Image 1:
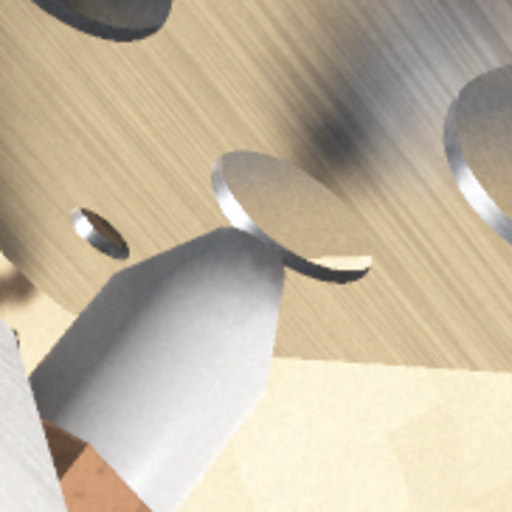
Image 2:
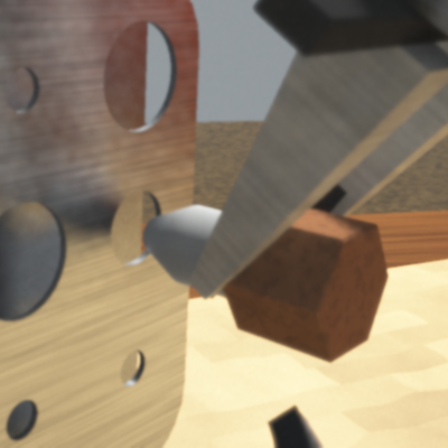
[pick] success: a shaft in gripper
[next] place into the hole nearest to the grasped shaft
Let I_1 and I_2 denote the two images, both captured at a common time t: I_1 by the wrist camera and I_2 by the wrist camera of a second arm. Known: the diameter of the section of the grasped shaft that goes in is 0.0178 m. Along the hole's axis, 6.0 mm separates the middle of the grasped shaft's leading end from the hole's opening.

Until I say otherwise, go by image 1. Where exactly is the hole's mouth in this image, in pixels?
(288, 218)
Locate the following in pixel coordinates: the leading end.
(249, 255)
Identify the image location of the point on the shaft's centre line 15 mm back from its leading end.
(158, 370)
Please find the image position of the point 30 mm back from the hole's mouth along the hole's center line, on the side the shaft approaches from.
(105, 450)
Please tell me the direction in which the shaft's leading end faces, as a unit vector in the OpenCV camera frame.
[0.63, -0.71, 0.32]
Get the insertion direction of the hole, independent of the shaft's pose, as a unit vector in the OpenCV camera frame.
[0.63, -0.71, 0.32]
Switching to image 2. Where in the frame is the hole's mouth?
(137, 227)
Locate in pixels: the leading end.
(153, 233)
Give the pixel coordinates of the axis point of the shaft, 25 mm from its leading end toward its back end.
(244, 260)
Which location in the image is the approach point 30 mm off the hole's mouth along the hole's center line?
(242, 258)
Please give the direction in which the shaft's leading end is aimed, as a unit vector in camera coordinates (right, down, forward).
[-0.70, -0.15, 0.70]
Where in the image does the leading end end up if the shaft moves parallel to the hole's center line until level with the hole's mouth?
(134, 228)
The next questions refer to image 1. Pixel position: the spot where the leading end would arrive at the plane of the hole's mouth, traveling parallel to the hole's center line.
(284, 212)
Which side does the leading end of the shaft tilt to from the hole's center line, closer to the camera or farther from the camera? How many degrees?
0°
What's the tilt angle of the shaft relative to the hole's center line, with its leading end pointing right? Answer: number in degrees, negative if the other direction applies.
0
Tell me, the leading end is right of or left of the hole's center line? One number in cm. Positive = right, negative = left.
-0.08
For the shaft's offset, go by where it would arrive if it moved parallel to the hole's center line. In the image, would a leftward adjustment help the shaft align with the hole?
No
